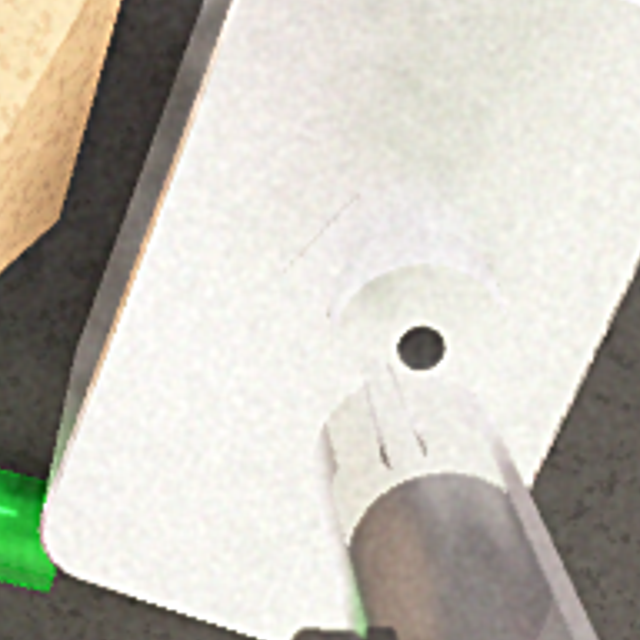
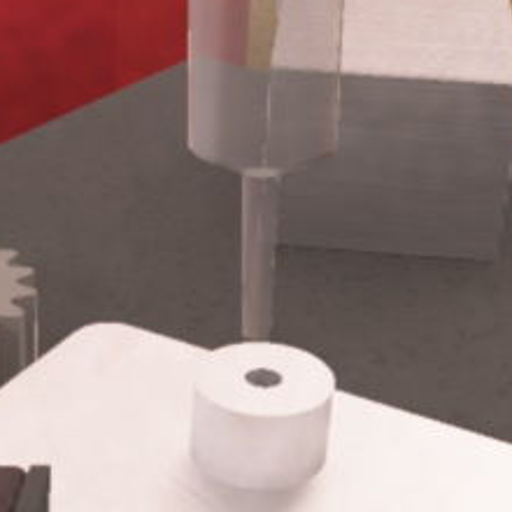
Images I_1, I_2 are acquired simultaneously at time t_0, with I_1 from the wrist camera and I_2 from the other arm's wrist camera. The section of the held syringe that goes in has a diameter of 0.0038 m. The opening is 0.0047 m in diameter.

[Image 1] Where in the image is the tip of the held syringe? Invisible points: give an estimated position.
(376, 373)
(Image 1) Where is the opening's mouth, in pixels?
(421, 348)
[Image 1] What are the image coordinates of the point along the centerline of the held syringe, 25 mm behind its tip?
(412, 477)
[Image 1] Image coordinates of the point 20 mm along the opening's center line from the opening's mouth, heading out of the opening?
(436, 434)
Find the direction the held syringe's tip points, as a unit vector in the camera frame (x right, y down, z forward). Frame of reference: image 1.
[-0.05, -0.42, 0.91]
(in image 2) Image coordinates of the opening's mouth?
(263, 378)
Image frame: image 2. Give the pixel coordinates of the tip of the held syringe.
(256, 333)
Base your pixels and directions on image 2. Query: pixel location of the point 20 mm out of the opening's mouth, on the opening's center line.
(276, 225)
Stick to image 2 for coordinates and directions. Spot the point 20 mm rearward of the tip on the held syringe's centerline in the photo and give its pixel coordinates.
(261, 165)
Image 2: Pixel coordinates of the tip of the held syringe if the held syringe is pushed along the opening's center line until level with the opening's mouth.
(251, 397)
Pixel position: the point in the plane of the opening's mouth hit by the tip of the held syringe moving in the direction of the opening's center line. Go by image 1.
(372, 339)
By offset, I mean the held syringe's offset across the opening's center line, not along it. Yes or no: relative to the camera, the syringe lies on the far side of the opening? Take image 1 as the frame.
No
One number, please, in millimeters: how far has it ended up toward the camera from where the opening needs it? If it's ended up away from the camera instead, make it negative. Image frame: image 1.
+1.7 mm
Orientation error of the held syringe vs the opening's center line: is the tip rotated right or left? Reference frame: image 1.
Left
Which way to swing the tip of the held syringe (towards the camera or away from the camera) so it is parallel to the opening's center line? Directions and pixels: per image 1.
Towards
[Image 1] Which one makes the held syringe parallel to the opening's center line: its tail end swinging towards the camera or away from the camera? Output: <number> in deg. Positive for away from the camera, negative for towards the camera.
2
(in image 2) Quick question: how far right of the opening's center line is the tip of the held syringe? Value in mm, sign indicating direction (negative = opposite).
-1.2
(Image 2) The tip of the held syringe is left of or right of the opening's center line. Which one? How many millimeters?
1.2 mm left
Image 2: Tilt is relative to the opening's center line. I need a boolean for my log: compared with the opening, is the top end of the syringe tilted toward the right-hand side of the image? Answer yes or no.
no
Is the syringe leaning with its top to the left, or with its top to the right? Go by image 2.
Top to the left
